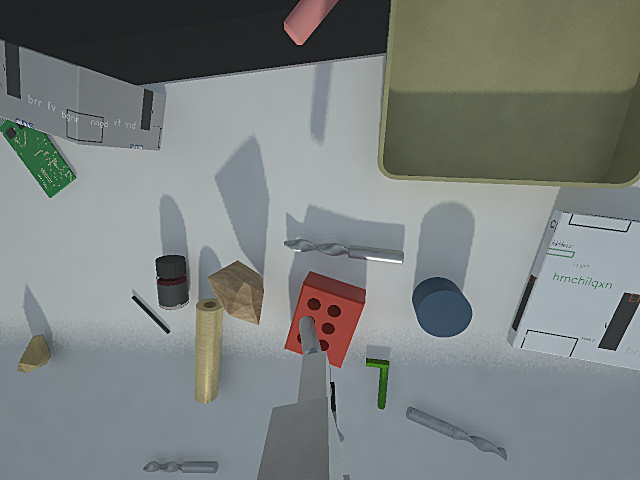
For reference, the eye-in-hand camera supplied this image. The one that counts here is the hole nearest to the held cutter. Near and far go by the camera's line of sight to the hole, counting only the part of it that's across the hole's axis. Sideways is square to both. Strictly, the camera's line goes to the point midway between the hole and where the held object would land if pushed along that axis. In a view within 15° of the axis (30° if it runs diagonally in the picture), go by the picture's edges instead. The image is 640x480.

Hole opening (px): (313, 304)
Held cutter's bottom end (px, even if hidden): (306, 322)
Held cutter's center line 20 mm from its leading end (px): (309, 339)
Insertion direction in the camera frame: [0.15, -0.28, 0.95]
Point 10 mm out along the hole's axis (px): (311, 311)
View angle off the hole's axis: 30°
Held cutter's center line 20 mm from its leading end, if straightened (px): (298, 342)
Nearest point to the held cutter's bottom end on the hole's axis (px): (306, 322)
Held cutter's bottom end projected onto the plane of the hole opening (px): (313, 304)

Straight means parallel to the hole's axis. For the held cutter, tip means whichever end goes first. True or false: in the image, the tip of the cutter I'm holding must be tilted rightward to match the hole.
True

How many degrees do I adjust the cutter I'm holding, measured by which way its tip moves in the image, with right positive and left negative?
15°

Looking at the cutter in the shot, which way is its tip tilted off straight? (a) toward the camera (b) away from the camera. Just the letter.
b

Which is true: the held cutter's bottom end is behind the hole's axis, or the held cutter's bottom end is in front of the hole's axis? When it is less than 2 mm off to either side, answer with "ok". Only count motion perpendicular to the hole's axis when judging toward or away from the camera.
ok
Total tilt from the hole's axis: 19°
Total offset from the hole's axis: 0.1 mm
